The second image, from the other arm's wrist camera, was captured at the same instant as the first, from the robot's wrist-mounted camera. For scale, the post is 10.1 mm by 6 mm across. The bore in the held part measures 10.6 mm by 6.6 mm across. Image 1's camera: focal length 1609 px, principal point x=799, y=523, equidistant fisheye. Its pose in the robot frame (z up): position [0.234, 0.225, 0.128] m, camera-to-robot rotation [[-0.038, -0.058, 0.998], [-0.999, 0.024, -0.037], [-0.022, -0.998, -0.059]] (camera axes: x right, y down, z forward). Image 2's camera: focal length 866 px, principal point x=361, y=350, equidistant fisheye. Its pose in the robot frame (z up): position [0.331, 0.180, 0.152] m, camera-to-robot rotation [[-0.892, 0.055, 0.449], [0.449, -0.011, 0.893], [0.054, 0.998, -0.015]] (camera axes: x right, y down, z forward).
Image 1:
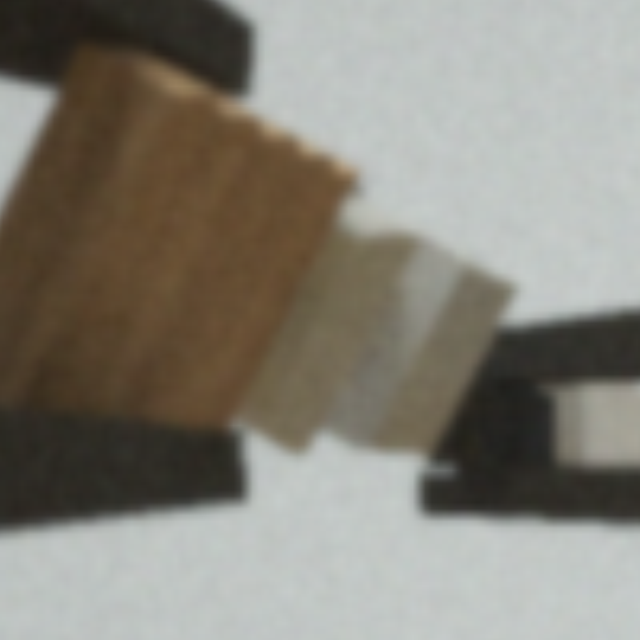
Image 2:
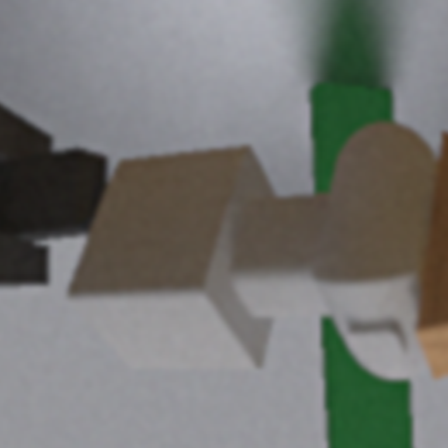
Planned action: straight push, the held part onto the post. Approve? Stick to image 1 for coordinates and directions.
Not yet. Swing the held part's rear end 4 deg nearer to the camera, pivoting on its leading end. Turn it 31 deg anticlockwise, as seen from its rear end. Move the held part 8 mm toward the bottom of the picture and 6 mm nearer to the camera. Then slide it straight on.
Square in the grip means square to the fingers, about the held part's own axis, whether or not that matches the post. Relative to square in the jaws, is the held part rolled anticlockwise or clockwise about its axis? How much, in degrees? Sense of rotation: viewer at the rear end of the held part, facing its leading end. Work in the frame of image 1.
31 deg clockwise
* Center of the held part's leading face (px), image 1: x=409, y=335
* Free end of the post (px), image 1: x=447, y=418
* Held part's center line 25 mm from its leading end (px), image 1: x=313, y=307
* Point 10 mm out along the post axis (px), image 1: x=420, y=414
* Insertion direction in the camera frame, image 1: [0.06, -0.02, 1.00]
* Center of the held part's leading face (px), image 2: x=124, y=264
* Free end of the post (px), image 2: x=101, y=189
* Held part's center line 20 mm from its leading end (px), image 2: x=271, y=256
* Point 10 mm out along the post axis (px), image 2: x=168, y=180
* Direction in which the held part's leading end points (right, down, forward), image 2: [-0.95, 0.00, 0.30]
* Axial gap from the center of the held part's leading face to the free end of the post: 1 mm
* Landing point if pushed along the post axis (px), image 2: x=118, y=264
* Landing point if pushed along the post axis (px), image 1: x=412, y=336
